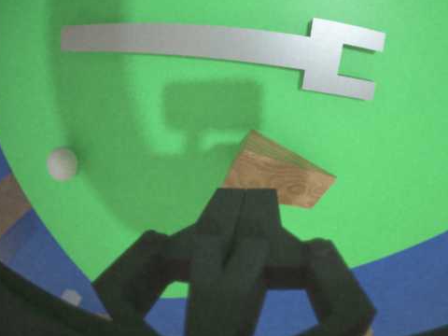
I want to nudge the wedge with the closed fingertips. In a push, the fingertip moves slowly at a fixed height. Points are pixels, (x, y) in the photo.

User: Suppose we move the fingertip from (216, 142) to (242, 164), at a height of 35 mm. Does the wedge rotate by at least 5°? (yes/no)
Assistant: no
